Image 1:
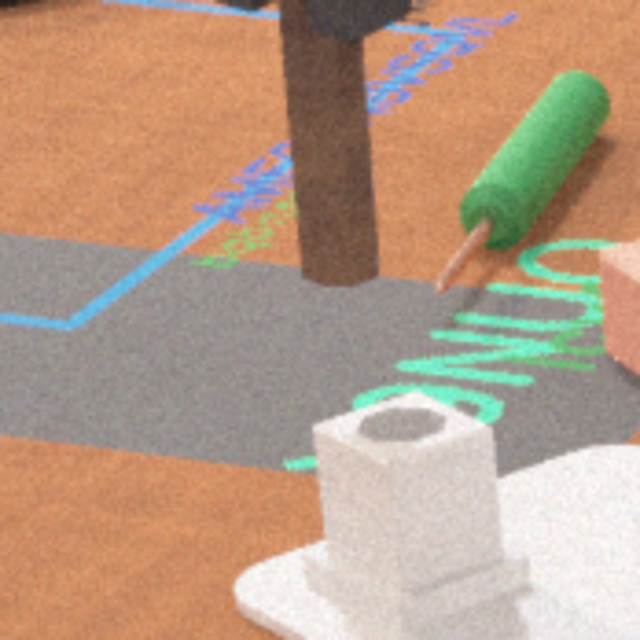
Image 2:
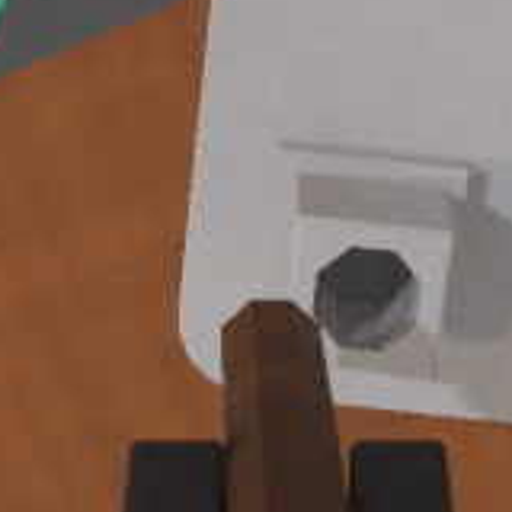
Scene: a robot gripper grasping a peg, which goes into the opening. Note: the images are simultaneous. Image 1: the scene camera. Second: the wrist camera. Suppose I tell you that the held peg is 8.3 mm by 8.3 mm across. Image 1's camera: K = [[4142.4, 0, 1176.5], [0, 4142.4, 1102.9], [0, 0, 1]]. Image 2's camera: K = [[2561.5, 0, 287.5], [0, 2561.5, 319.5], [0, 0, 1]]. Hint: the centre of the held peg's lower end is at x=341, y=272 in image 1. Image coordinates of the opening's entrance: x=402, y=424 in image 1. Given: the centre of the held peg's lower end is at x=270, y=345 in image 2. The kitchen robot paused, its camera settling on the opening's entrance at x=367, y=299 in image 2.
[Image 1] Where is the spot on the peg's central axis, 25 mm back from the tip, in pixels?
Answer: x=323, y=49
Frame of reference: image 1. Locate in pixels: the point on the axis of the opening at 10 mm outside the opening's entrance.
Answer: x=393, y=338
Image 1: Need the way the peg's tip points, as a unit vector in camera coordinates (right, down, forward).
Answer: [-0.04, 0.83, 0.56]
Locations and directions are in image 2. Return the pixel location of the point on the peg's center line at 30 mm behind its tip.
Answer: x=283, y=475
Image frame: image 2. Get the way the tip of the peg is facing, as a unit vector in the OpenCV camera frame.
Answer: [-0.04, -0.30, 0.95]
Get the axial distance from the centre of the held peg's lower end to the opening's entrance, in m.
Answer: 0.0153 m
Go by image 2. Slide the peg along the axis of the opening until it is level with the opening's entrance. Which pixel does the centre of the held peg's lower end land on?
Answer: x=271, y=291
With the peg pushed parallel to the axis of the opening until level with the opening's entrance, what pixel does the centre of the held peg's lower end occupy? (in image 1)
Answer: x=355, y=403
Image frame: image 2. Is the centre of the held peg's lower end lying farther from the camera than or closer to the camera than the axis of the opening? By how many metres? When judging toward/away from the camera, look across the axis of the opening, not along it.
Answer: closer, 0.0011 m
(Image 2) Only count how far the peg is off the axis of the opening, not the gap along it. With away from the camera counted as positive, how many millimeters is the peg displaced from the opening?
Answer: -1.1 mm
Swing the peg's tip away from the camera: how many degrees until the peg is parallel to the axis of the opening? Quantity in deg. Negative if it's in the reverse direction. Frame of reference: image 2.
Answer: 0.0
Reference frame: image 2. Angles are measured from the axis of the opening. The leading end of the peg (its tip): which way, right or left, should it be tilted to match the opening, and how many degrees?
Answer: Right, 2.1°
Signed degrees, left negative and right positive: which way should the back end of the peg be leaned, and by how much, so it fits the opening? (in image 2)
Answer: -2.1°
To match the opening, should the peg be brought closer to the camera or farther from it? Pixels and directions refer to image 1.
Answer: Closer
